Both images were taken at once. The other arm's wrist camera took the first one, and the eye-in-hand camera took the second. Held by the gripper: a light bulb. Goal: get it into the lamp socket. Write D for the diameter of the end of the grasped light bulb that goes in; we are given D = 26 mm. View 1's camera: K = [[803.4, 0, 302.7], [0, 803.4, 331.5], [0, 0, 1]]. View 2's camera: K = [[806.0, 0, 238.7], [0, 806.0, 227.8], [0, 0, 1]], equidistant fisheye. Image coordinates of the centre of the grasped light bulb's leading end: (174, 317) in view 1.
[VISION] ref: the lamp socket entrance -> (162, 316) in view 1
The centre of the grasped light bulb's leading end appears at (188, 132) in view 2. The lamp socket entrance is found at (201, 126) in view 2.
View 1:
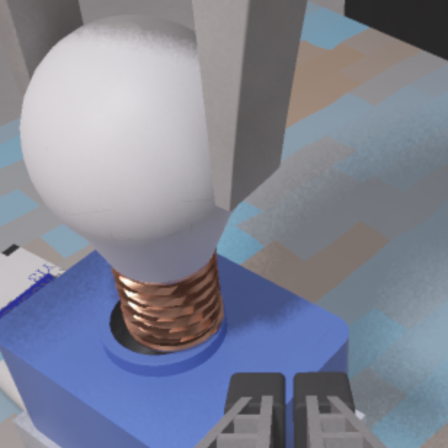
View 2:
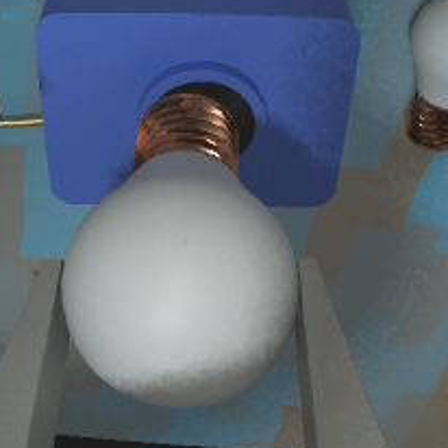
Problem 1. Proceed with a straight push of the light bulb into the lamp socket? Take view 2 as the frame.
Not yet. Move the light bulb 3.5 mm to the right and 1.3 mm nearer to the camera. Then push it straight in.
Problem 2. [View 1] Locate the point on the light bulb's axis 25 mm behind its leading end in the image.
(162, 246)
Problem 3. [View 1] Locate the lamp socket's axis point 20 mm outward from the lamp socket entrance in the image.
(149, 259)
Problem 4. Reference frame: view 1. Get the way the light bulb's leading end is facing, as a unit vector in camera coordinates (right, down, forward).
[0.00, 0.65, 0.76]
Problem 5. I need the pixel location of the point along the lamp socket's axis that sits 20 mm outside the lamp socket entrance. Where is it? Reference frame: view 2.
(202, 175)
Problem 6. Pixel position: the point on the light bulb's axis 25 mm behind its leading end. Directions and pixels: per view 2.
(184, 193)
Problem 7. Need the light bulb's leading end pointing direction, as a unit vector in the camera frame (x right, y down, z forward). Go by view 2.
[-0.02, -0.66, 0.75]
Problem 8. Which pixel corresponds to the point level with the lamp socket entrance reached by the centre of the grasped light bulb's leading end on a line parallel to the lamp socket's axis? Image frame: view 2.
(188, 130)
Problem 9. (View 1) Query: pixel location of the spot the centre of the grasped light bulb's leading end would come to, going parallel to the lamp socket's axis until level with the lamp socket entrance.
(175, 318)
